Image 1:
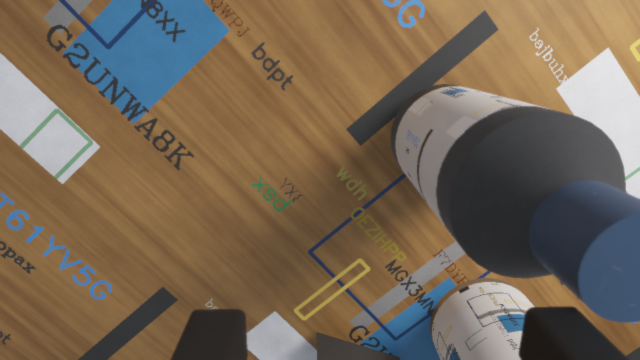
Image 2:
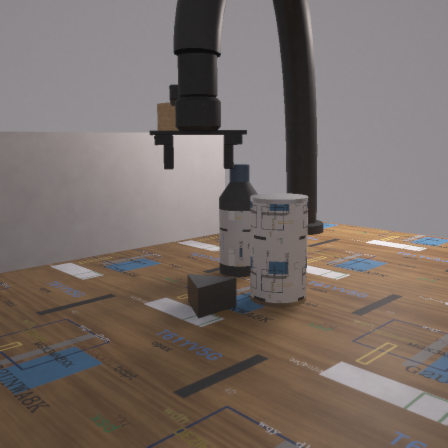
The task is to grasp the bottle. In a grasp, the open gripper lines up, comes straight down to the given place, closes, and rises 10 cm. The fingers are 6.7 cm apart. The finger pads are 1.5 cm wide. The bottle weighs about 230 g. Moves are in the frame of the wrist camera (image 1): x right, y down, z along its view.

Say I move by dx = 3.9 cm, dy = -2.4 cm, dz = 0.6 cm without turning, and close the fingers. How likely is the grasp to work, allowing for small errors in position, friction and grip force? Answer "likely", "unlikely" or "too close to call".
likely
